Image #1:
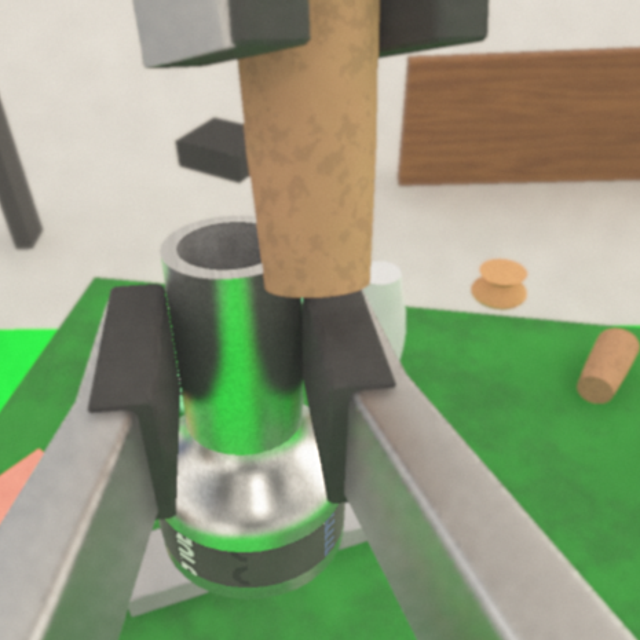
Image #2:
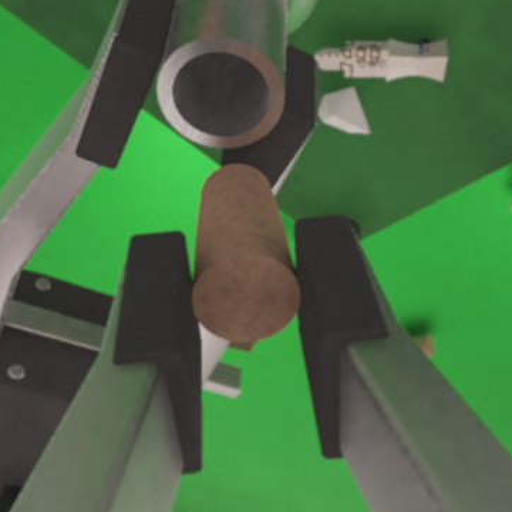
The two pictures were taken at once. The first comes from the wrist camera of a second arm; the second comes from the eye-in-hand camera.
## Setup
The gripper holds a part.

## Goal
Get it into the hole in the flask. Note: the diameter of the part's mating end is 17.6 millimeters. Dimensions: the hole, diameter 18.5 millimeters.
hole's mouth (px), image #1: [230, 244]
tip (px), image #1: [317, 283]
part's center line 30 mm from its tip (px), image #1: [307, 58]
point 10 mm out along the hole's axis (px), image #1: [225, 188]
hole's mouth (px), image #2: [221, 96]
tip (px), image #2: [236, 197]
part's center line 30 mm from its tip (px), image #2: [244, 276]
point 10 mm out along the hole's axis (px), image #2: [216, 129]
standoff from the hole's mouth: 2 mm
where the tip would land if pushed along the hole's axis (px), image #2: [236, 189]
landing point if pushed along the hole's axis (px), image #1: [317, 297]
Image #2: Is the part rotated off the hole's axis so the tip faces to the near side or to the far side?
far side
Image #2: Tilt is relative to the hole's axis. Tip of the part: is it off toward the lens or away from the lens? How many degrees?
Away from the lens, 15°
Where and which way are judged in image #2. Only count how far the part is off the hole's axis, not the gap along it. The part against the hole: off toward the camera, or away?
away
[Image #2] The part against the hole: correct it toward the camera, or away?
toward the camera
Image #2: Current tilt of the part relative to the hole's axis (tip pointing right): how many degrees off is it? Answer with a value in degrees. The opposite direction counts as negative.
-5
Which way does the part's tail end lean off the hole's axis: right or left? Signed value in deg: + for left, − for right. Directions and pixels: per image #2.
-5
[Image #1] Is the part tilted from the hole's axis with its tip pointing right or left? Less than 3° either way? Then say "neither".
neither
